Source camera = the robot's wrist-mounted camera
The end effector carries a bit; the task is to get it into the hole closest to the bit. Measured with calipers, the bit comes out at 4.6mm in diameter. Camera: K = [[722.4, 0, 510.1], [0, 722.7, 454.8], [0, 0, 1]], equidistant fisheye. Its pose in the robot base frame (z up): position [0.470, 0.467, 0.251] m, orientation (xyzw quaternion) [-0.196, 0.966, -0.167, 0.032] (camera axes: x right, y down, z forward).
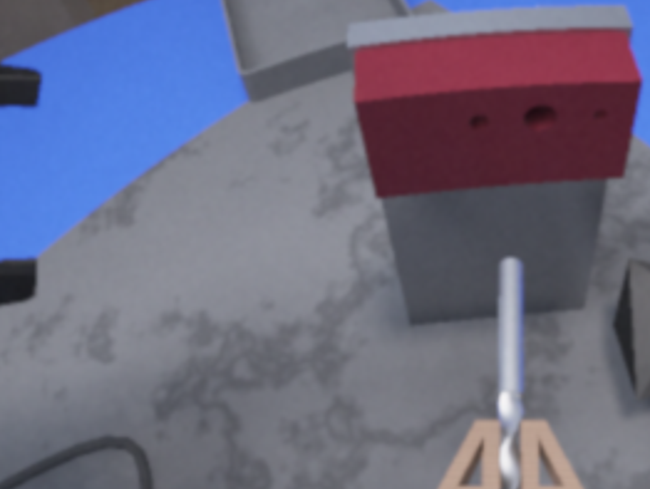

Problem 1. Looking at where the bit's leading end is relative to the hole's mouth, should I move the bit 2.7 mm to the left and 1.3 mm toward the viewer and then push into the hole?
No. Swing the bit's rear end 6.1° to the right and 5.0° away from the viewer, pivoting on its leading end. Then make that move, and guide it straight in.
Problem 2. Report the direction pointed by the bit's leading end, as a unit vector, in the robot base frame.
[0.39, -0.92, -0.08]
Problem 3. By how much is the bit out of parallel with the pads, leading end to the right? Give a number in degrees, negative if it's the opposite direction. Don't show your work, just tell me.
0.0
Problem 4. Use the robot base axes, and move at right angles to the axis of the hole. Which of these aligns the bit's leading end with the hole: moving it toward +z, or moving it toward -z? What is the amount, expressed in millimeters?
+z, 1.1 mm
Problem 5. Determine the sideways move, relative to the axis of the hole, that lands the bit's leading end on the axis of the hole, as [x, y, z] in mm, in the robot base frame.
[2.4, 1.4, 1.1]
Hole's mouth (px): (479, 122)
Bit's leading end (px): (510, 263)
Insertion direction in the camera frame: [-0.11, -0.94, 0.33]
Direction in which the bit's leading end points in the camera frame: [0.00, -0.91, 0.41]
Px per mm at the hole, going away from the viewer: 2.9
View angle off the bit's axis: 50.7°
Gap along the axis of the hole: 42.0 mm
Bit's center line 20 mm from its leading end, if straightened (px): (522, 347)
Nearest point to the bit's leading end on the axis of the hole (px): (497, 261)
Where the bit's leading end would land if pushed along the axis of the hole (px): (491, 124)
